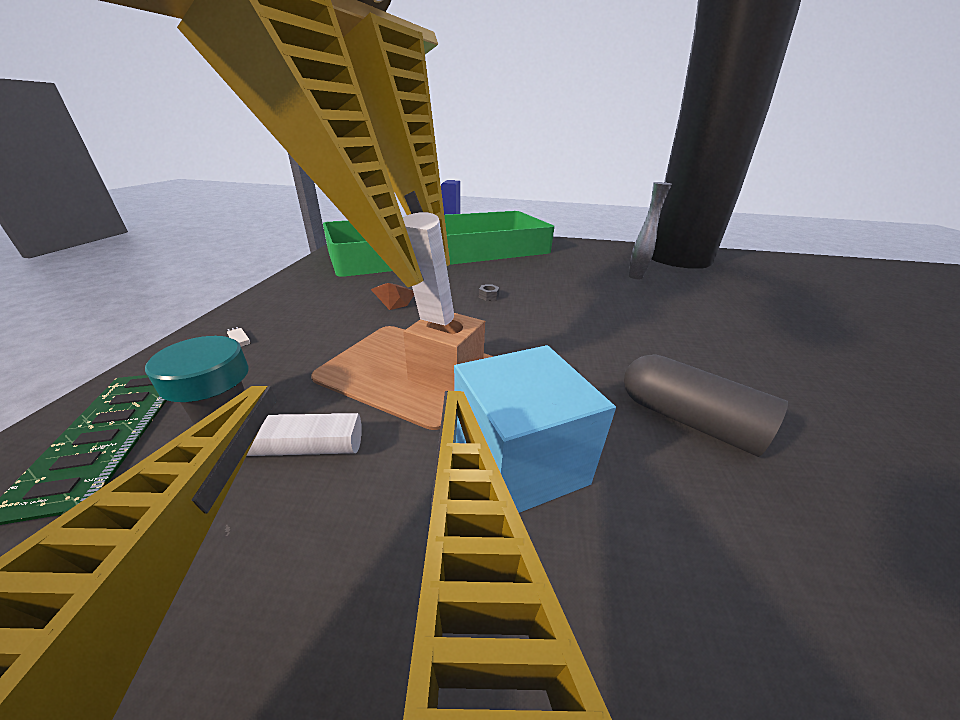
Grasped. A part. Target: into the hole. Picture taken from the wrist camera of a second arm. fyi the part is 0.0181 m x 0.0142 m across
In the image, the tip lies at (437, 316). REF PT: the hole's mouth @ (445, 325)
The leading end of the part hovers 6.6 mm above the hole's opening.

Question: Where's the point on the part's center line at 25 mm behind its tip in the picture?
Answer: (428, 275)

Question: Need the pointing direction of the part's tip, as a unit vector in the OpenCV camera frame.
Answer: [0.07, 0.69, 0.72]

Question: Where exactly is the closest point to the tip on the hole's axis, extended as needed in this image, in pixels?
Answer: (445, 314)

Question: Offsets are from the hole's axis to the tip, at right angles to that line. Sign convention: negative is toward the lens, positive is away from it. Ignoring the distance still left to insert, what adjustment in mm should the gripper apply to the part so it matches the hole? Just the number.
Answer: 2.0

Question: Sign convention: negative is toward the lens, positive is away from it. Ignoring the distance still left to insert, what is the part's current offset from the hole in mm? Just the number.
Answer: -2.0

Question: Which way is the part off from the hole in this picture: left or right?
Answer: left

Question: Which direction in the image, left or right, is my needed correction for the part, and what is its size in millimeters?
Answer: Right, 4.3 mm

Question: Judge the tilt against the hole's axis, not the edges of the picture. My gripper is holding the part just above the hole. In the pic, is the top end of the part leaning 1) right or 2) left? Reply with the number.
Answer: 2

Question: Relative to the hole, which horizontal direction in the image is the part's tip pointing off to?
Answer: Right

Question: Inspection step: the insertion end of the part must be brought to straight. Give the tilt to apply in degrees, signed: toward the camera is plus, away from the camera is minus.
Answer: 12°
